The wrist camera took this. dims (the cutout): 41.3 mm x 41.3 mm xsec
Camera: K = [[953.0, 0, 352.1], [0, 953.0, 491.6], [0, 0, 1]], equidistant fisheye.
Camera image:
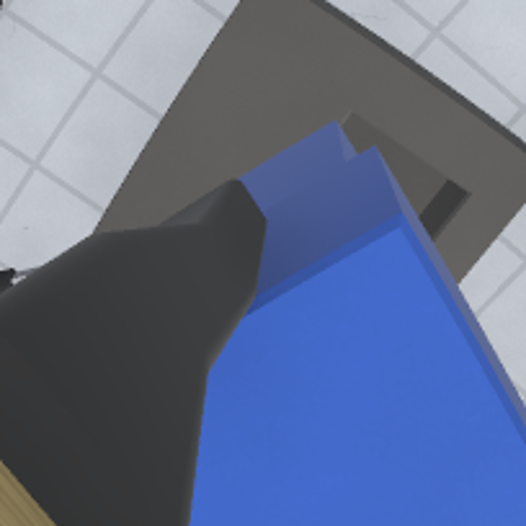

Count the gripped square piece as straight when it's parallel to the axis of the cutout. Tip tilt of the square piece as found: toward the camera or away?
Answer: As found, the tip is tilted 4° away from the camera.

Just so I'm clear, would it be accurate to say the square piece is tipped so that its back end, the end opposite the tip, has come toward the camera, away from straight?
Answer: Yes

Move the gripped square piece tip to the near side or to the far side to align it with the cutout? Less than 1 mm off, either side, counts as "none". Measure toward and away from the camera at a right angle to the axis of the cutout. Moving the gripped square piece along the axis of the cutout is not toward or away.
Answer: far side

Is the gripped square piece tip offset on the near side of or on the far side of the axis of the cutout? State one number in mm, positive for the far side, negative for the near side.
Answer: -10.5

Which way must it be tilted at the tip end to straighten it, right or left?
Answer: right

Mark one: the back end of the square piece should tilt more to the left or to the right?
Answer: left

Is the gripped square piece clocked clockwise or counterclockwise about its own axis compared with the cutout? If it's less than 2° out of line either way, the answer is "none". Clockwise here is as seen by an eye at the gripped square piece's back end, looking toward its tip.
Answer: clockwise
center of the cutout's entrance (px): [369, 208]
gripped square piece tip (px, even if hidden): [309, 219]
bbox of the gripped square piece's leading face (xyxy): [212, 125, 405, 310]
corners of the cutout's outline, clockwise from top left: [352, 112], [468, 193], [384, 298], [270, 225]
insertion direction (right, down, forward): [-0.02, -0.57, 0.82]
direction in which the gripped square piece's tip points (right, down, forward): [-0.05, -0.51, 0.86]
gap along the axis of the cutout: 40.4 mm
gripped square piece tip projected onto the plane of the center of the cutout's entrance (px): [312, 176]
